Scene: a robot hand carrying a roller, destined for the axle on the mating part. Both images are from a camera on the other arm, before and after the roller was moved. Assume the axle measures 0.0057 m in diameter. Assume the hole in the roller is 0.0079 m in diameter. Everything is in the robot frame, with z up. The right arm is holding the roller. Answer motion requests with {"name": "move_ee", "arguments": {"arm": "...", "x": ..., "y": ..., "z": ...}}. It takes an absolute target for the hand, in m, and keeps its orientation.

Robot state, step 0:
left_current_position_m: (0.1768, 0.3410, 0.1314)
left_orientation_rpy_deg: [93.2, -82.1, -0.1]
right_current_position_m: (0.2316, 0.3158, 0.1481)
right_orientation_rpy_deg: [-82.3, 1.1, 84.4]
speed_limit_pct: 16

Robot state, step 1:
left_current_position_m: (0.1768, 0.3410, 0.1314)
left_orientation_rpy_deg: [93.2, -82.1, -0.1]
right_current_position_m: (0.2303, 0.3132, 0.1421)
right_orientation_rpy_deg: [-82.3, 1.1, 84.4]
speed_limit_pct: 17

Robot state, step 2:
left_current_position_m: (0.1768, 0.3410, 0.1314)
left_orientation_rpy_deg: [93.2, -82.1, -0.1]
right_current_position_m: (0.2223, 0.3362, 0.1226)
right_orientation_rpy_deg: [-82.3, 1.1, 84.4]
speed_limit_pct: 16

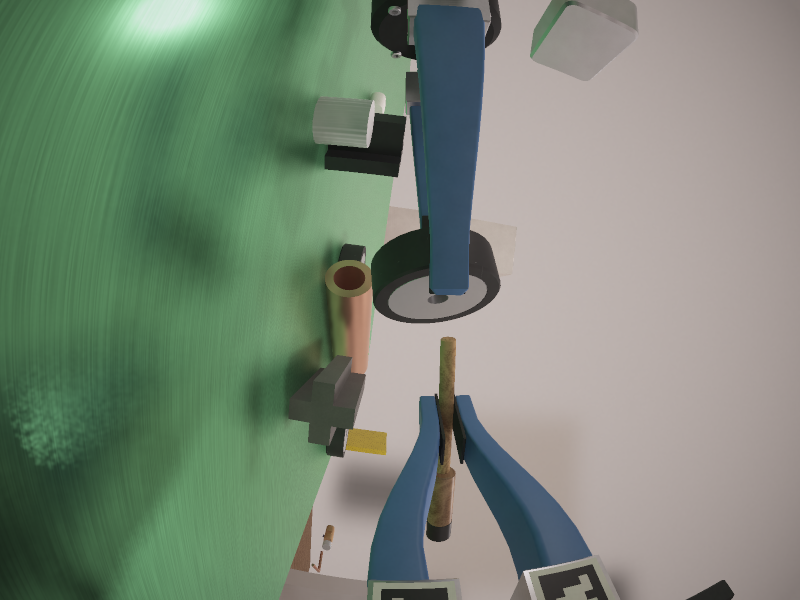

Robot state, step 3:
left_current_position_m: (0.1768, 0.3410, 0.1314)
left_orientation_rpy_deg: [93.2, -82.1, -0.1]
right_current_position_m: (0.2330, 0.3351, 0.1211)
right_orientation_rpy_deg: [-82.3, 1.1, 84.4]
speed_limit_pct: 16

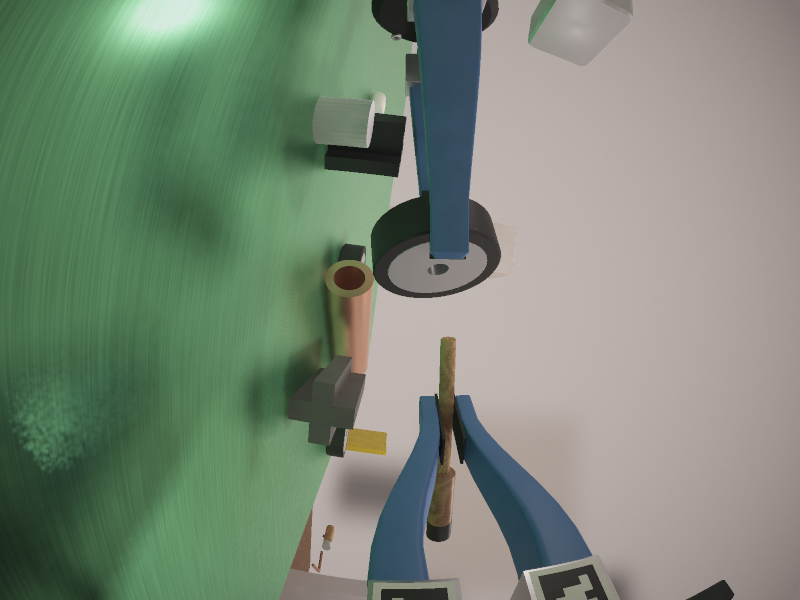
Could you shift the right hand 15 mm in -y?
{"name": "move_ee", "arguments": {"arm": "right", "x": 0.2330, "y": 0.3201, "z": 0.1211}}
